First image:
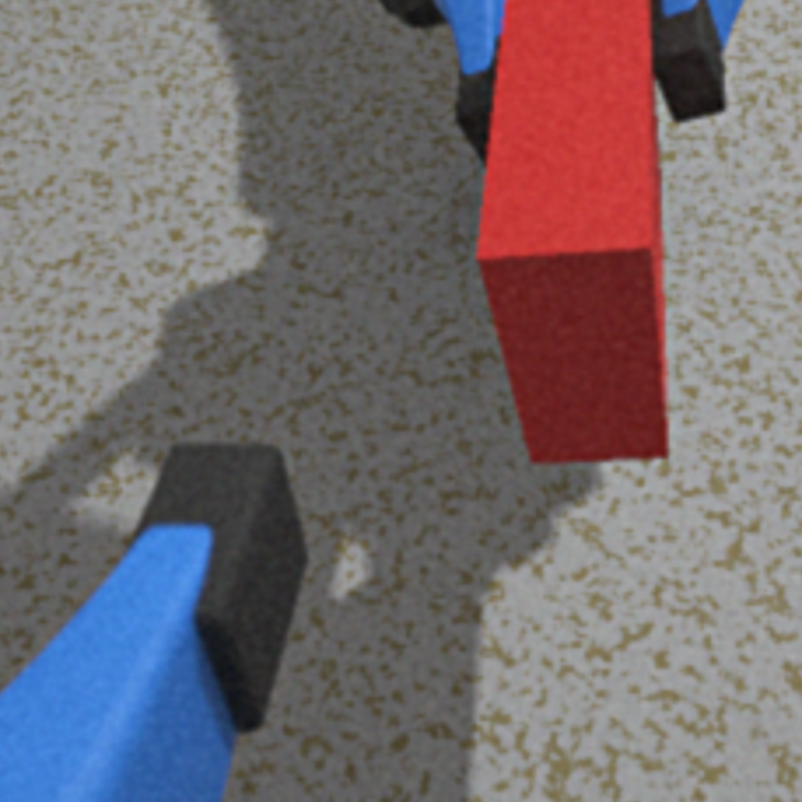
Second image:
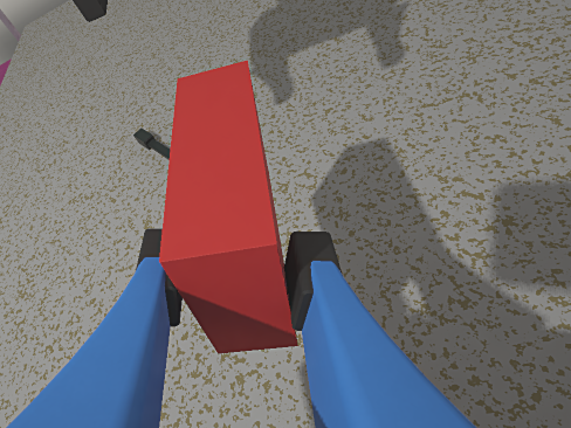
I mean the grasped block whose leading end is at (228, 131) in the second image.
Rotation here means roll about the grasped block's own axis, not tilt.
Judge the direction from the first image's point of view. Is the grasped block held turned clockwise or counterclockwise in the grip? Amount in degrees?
Clockwise, 14.1°
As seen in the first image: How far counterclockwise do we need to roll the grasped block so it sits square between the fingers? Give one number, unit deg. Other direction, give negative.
+14.1
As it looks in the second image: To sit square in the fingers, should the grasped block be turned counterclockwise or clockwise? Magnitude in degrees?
Clockwise, 14.1°
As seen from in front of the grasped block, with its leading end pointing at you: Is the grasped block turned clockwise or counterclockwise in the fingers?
Clockwise
